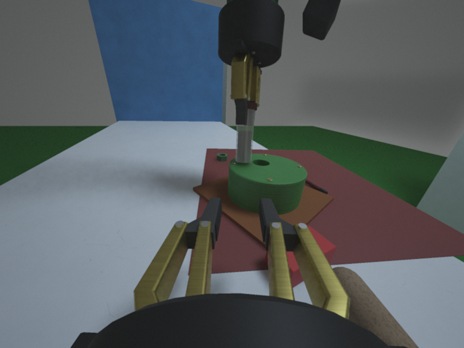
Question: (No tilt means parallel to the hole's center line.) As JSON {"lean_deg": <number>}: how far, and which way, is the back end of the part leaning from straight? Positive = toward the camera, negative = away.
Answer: {"lean_deg": -10}

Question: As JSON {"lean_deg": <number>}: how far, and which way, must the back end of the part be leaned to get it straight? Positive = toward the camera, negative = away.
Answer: {"lean_deg": 10}

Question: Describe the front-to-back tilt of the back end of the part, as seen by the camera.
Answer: Leaning away from the camera

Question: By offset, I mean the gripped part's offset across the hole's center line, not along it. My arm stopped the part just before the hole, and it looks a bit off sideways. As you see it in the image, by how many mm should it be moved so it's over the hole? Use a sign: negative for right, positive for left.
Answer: -28.2 mm

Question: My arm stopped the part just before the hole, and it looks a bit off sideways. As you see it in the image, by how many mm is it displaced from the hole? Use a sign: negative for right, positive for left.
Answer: +28.2 mm

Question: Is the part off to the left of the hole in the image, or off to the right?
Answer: It's off to the left.
